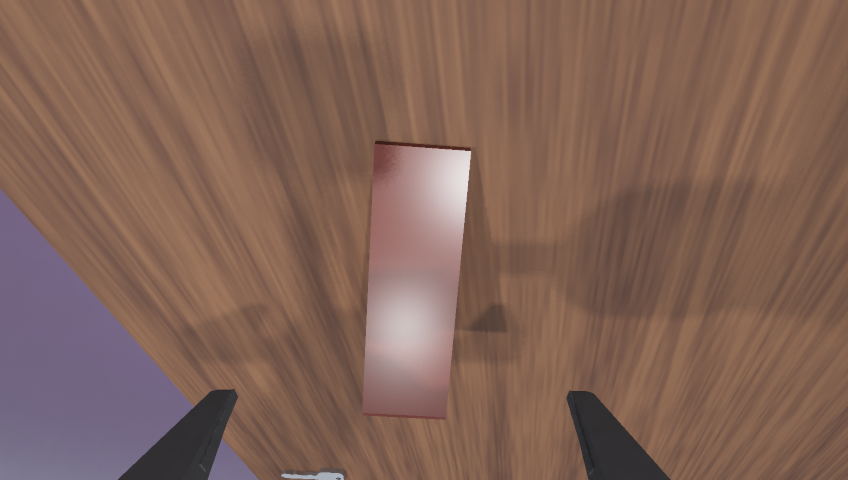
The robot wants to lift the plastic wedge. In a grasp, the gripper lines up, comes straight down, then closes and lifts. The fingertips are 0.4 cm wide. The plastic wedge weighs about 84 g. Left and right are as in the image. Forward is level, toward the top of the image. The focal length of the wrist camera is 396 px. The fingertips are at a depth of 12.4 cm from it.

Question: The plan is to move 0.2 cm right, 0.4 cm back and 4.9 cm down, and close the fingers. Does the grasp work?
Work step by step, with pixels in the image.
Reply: Open fingertips: (289, 291) and (538, 291)
Their height above the table: 1.8 cm
Way in: clear.
The fingers overlap it by 1.4 cm from their tips.
Width at the pads: 3.4 cm
Once gripped, the pads press on it about 5° from head-on.
Weight: about 84 g
Center of mass: (411, 302), 0.7 cm horizontally from the middle of where it's gripped
The pads can hold that.
Answer: Yes.
